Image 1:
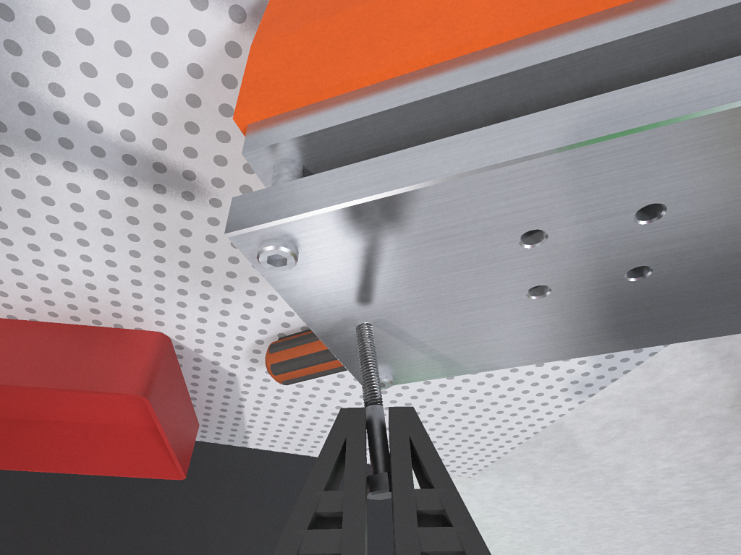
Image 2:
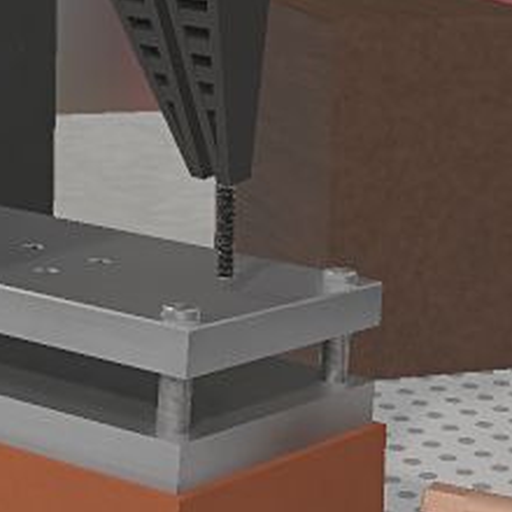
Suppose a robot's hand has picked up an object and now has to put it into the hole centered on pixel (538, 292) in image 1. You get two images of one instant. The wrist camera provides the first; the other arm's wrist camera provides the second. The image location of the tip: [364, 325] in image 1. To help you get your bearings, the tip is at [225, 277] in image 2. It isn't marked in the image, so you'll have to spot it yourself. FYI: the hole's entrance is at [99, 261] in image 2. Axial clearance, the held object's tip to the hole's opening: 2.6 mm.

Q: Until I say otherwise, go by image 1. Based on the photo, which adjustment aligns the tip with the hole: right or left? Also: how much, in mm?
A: Right, 29.3 mm

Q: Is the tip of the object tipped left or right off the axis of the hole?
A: Left
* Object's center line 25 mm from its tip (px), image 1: [382, 480]
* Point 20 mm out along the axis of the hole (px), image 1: [570, 411]
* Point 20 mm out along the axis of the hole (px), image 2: [107, 146]
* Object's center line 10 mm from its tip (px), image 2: [226, 215]
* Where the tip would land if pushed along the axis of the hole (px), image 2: [224, 293]
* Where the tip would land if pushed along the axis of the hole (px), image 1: [363, 312]
